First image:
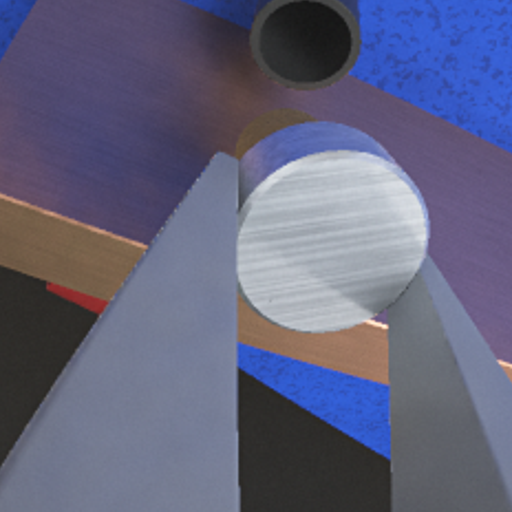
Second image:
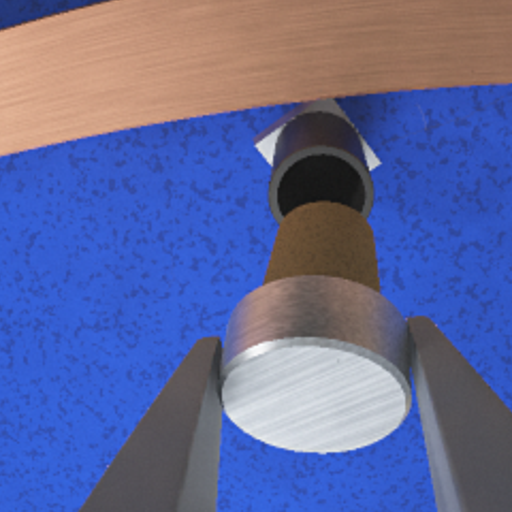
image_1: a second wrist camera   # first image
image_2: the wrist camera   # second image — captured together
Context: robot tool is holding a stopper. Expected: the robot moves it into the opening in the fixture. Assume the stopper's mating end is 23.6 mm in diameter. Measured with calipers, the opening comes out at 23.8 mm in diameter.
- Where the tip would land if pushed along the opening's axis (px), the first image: (292, 58)
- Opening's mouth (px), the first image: (305, 42)
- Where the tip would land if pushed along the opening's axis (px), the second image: (320, 176)
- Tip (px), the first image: (282, 154)
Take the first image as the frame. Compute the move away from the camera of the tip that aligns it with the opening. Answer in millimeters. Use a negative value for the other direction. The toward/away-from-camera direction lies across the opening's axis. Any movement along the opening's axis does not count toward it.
-4.9
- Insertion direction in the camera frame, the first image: [-0.01, -0.66, 0.75]
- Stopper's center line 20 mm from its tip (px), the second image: (320, 310)
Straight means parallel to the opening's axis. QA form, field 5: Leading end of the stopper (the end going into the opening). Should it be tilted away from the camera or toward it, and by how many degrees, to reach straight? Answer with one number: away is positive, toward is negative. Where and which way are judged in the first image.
-14°
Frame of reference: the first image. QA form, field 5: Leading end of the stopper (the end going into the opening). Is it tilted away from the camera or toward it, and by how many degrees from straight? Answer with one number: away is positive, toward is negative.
14°
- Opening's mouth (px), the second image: (321, 196)
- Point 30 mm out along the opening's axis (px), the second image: (324, 239)
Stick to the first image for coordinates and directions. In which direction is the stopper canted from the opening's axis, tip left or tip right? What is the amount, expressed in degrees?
Left, 13°
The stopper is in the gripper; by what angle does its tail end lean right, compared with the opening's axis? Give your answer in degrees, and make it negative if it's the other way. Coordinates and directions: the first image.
13
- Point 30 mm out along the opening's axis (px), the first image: (300, 101)
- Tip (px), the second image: (325, 239)
